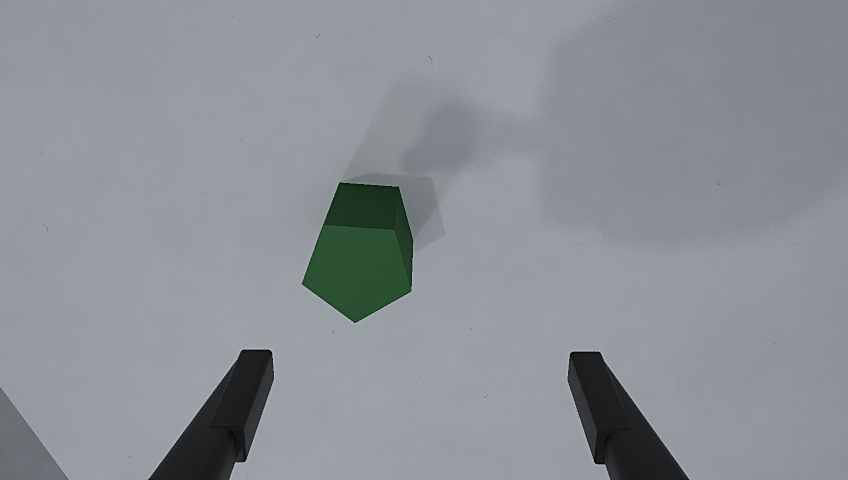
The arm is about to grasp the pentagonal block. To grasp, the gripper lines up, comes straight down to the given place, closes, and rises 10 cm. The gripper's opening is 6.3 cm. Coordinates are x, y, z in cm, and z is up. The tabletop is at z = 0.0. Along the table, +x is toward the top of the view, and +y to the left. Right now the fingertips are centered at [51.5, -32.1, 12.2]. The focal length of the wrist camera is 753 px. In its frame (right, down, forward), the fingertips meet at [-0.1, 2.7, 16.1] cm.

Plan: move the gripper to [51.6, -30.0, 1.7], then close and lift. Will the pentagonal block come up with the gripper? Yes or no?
Yes

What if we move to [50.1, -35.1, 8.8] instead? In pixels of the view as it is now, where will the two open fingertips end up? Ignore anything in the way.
[416, 342] and [657, 344]

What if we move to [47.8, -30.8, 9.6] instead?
[252, 434] and [491, 435]

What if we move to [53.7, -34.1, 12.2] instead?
[364, 269] and [674, 271]

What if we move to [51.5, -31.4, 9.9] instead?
[264, 314] and [523, 316]
